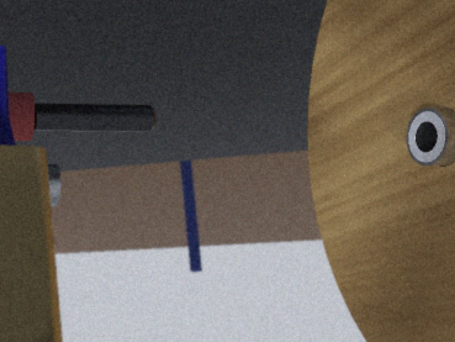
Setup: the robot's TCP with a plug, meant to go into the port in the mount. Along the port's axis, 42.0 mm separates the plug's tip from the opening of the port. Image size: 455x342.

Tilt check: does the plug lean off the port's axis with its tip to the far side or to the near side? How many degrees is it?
Near side, 2°
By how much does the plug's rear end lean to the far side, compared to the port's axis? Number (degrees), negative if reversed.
2
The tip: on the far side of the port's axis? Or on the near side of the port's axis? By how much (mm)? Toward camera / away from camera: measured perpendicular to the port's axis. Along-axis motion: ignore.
Far side, 0.3 mm
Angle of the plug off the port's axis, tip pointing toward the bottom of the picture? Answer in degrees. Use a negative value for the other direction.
-1
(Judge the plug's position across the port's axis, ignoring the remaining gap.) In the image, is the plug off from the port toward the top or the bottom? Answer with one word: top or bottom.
top
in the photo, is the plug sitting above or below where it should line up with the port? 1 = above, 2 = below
1
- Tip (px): (153, 118)
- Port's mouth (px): (426, 136)
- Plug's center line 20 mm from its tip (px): (17, 116)
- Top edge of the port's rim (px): (427, 121)
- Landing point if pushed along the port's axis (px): (425, 125)
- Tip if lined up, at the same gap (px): (153, 129)
